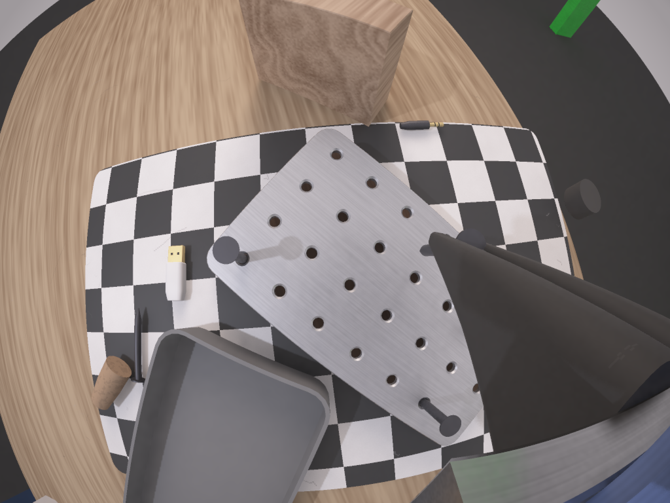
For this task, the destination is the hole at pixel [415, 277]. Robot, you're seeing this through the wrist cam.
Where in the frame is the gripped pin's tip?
(420,250)

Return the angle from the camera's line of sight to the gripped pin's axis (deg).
19

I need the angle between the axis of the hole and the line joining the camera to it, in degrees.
22

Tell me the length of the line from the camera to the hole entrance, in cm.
17.2 cm

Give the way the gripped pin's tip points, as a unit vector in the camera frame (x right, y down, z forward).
[-0.04, 0.03, 1.00]

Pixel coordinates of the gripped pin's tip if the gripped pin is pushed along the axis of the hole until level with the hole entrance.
(405,255)

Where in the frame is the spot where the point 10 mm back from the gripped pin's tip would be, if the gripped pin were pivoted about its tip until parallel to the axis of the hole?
(428,248)

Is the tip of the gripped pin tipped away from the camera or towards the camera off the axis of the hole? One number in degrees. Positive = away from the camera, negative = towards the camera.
5

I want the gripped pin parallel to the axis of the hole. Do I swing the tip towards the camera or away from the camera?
Towards

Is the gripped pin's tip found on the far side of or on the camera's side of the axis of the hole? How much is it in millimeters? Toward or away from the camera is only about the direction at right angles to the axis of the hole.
3.2 mm to the camera's side

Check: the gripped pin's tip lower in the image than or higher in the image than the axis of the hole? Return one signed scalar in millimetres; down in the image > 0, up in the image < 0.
-13.7

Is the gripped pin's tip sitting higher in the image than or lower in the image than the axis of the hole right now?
Higher

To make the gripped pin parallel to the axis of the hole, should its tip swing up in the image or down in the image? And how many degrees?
5° down

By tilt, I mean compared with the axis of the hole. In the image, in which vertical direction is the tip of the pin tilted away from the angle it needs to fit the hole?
Up
